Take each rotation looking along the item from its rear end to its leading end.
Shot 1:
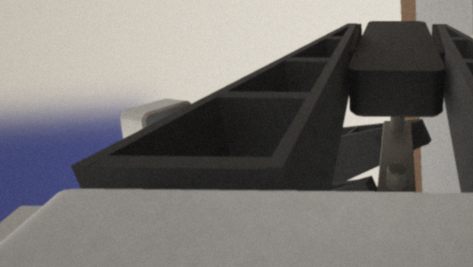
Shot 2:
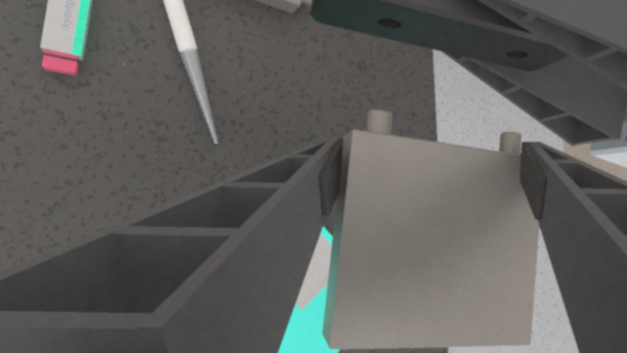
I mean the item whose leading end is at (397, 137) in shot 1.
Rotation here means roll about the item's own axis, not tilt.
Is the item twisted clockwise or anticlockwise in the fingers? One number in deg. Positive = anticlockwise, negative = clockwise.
-21
